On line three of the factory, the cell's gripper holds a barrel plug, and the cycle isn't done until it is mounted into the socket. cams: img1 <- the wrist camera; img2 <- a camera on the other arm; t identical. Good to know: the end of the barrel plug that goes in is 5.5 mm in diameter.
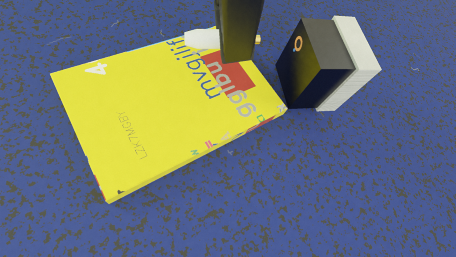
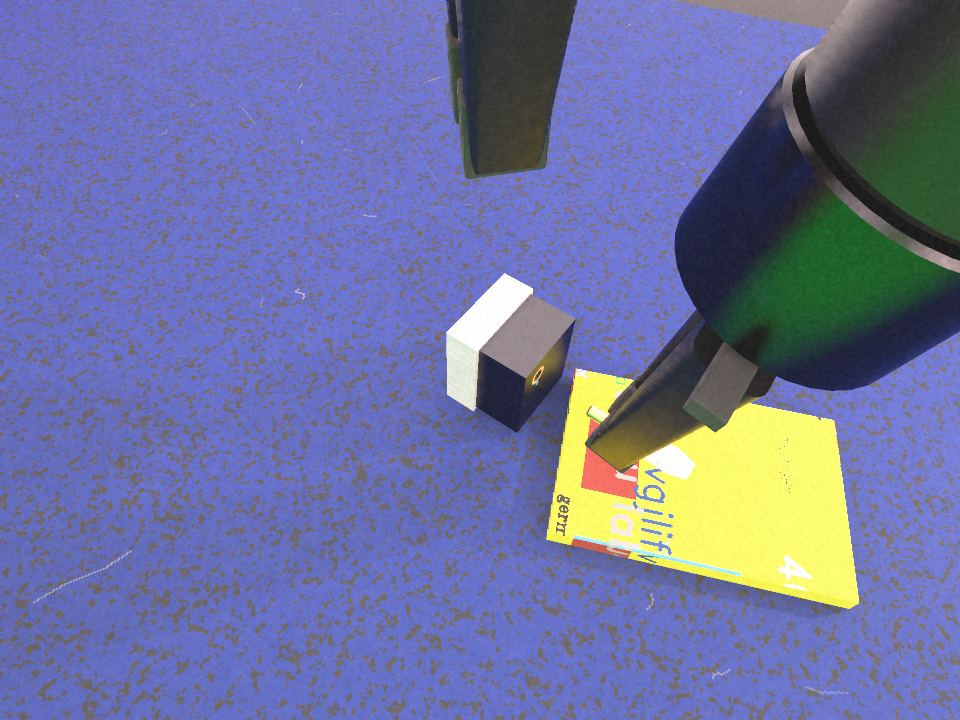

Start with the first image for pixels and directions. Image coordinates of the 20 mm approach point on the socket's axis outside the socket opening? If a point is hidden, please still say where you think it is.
(269, 42)
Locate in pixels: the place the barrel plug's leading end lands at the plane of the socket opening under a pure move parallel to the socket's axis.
(297, 40)
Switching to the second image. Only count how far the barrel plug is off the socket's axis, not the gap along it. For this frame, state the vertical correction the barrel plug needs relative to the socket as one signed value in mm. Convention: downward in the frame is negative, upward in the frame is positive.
+1.4 mm
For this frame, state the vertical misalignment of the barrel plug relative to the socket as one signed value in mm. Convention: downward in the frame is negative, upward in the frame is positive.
-1.4 mm
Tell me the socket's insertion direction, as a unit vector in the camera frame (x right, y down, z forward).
[-0.81, -0.48, 0.33]
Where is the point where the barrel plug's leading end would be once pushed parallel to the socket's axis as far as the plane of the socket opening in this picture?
(535, 377)
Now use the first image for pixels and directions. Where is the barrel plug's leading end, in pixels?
(260, 39)
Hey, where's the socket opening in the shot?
(298, 43)
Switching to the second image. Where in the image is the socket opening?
(537, 375)
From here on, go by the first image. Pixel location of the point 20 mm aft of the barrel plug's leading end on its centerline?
(228, 39)
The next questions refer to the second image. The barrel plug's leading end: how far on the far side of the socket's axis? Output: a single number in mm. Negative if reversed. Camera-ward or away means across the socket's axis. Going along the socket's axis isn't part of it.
-1.4
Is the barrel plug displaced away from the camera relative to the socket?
No
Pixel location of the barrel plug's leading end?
(588, 409)
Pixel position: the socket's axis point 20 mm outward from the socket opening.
(578, 399)
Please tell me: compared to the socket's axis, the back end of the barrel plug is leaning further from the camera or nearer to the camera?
Further
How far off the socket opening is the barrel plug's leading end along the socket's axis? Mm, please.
26.0 mm
